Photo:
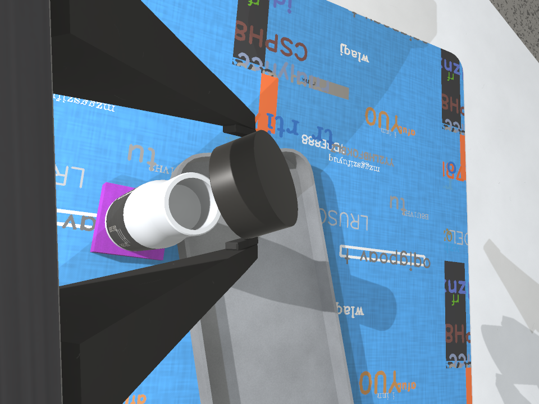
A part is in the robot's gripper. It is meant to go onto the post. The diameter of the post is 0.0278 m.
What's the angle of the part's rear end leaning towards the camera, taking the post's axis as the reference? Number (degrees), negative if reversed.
-37
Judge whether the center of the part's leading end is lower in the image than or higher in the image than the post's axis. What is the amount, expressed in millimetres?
0.5 mm lower
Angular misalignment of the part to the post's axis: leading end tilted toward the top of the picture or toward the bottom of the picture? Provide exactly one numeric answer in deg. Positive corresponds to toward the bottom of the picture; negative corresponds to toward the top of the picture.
2
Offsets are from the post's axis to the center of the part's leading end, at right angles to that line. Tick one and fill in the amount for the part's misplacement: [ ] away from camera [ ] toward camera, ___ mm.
Toward camera, 5.7 mm
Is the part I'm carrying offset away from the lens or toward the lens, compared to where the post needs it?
It's offset toward the lens.
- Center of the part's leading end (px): (235, 192)
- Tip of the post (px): (194, 203)
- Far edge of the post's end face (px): (220, 195)
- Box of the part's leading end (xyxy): [208, 146, 257, 239]
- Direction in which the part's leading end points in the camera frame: [-0.89, 0.29, 0.34]
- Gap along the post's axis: 47.1 mm
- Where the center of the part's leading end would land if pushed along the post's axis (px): (182, 208)
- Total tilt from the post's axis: 37°
